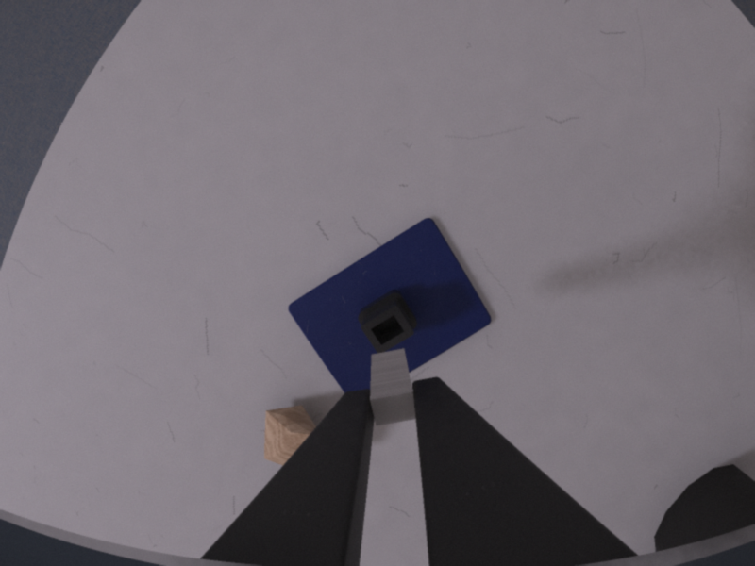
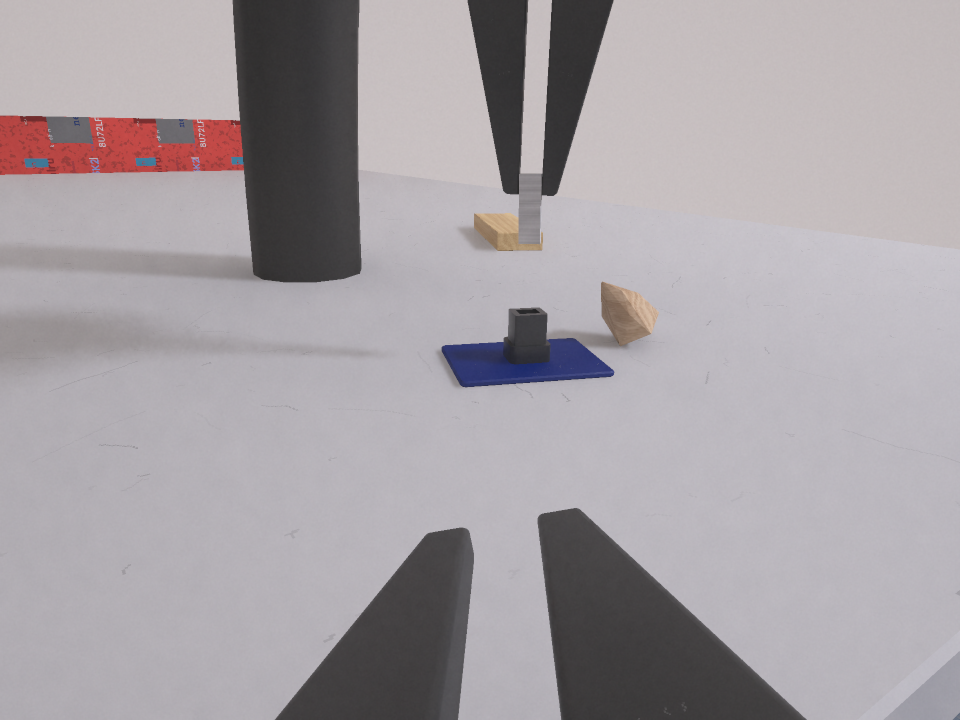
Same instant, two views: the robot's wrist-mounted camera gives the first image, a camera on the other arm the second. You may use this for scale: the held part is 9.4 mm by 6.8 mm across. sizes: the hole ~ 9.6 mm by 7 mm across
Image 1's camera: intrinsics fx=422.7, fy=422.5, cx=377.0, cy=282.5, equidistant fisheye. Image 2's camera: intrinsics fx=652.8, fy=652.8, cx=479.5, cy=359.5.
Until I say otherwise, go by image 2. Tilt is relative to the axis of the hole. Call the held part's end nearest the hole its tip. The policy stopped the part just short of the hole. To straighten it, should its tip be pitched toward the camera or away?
Its tip should be pitched away from the camera.
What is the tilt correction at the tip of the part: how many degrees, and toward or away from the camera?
2° away from the camera
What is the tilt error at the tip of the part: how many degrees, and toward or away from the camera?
2° toward the camera
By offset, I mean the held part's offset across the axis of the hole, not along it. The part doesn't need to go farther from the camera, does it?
No, it doesn't.
